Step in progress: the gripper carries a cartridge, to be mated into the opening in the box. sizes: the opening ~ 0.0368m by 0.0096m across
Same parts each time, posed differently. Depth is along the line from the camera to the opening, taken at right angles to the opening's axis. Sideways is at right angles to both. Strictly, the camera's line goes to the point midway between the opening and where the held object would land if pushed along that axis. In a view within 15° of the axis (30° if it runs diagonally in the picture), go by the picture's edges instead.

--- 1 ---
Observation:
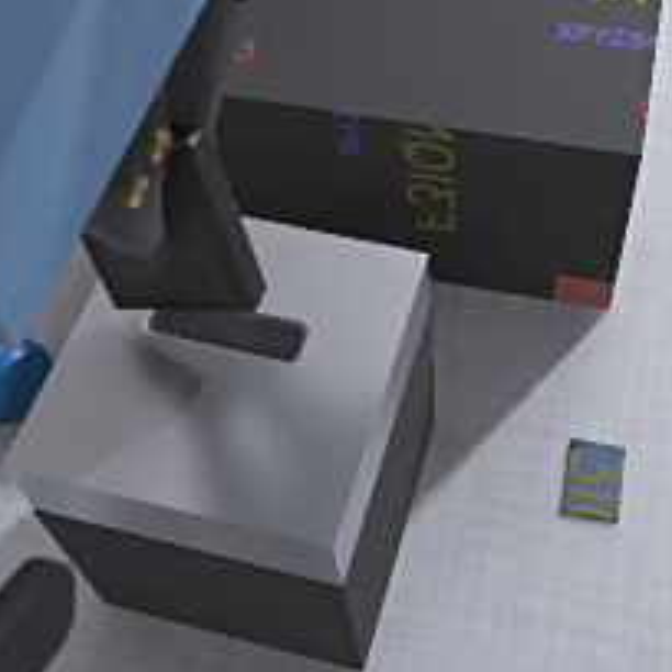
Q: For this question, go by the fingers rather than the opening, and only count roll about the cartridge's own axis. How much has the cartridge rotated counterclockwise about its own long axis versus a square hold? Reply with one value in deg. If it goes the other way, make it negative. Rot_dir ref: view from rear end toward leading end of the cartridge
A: 12
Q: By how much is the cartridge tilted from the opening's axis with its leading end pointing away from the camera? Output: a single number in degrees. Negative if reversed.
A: -17
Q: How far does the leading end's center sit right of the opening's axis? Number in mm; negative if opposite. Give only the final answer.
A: -5.1
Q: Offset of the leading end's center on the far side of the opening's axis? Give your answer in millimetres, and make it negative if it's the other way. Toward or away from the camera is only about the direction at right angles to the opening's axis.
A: 3.3
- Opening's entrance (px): [224, 327]
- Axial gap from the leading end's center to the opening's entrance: 9.0 mm

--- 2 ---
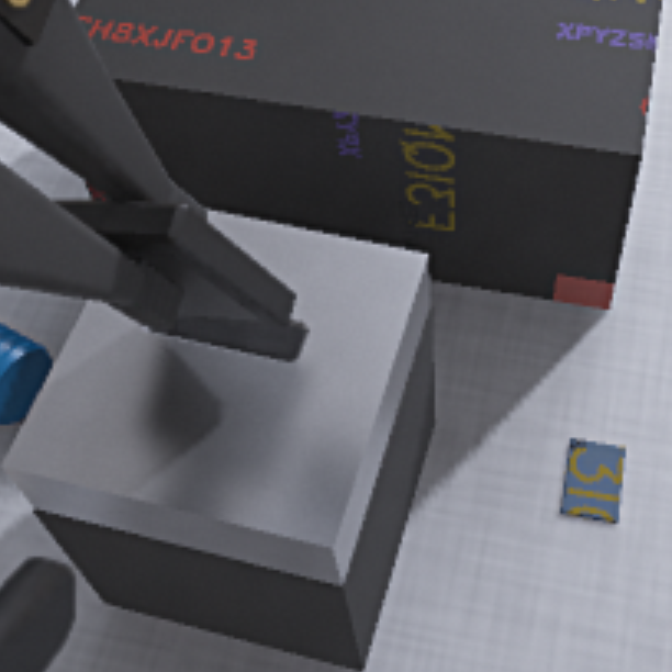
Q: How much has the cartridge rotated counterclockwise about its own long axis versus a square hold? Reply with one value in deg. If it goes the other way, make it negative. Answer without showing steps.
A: 0
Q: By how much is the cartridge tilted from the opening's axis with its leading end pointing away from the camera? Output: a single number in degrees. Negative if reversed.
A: 2
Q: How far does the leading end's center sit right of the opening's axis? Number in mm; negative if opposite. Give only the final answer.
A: 1.9
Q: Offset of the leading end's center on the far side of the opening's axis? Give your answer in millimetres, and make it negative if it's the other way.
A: -1.2
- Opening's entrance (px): [224, 327]
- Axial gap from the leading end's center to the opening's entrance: 9.1 mm
